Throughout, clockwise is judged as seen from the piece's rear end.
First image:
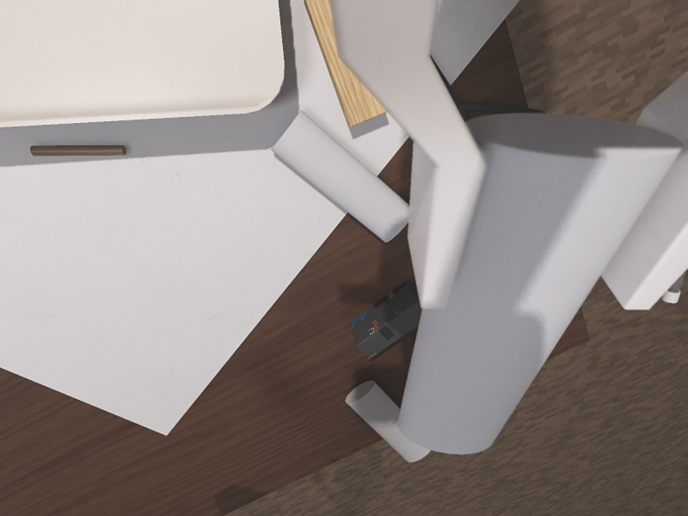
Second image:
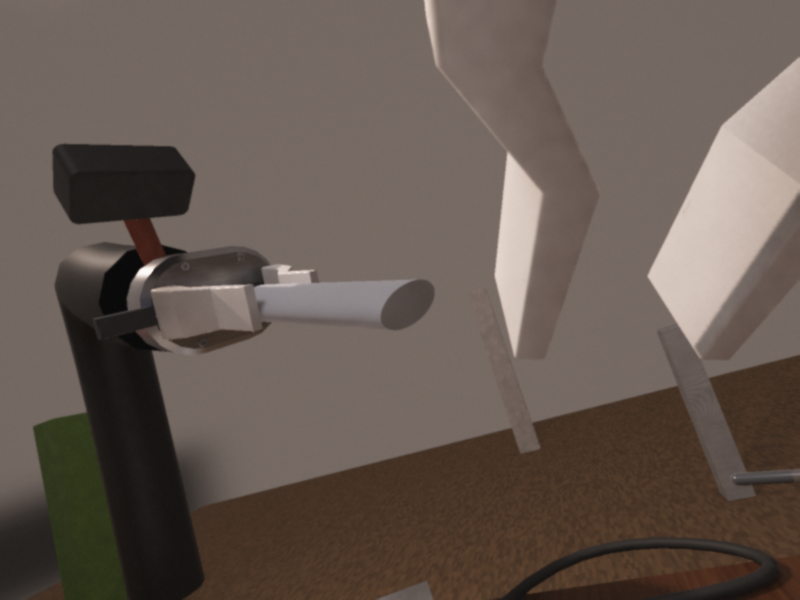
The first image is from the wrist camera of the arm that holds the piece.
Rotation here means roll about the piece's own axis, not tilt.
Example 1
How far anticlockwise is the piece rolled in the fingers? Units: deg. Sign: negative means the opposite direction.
-8
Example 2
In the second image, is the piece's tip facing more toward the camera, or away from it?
Toward
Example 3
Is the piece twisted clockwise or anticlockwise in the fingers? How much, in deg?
Clockwise, 8 degrees
